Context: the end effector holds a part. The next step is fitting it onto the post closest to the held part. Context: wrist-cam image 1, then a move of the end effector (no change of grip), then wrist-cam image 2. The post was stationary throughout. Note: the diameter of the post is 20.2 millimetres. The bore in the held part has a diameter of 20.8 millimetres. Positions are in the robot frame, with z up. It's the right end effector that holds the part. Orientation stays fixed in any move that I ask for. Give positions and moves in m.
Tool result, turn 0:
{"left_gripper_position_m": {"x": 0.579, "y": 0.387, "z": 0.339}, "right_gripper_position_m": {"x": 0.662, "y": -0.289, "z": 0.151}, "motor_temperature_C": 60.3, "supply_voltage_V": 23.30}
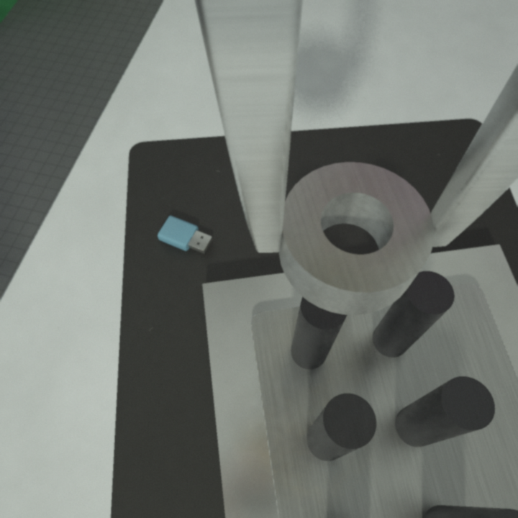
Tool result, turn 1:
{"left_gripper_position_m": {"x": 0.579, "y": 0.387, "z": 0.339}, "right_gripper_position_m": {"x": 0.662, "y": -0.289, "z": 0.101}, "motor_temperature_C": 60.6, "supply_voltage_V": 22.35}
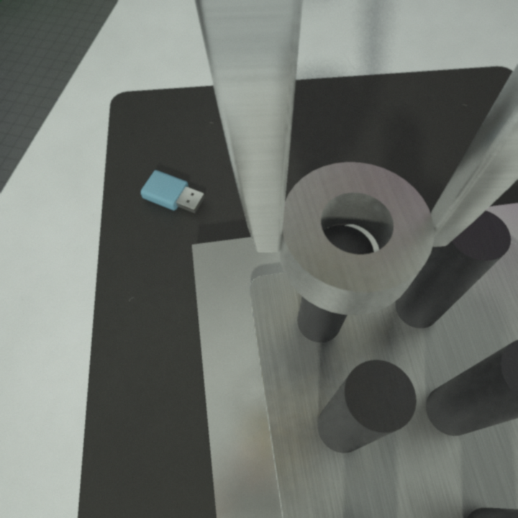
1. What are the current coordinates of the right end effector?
{"x": 0.662, "y": -0.289, "z": 0.101}

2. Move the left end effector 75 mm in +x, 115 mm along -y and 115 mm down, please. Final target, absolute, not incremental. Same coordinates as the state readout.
{"x": 0.654, "y": 0.272, "z": 0.224}

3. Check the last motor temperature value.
60.6 C
